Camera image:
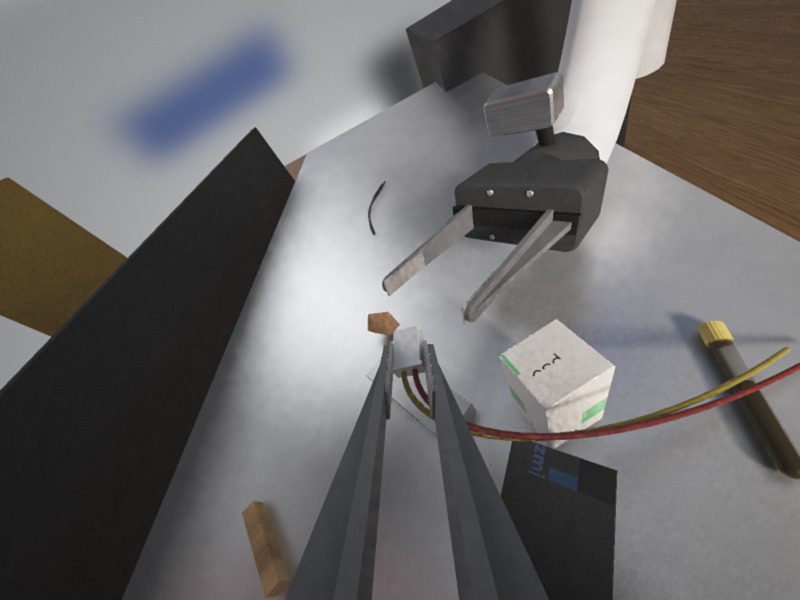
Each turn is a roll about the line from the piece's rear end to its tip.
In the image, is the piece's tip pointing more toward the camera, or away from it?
Away
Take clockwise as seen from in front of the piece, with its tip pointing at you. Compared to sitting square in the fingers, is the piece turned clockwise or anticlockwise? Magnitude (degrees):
22° clockwise
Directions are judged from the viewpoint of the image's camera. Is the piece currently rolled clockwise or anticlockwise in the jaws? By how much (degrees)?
22° anticlockwise
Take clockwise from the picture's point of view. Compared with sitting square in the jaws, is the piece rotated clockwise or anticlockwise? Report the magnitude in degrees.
22° anticlockwise
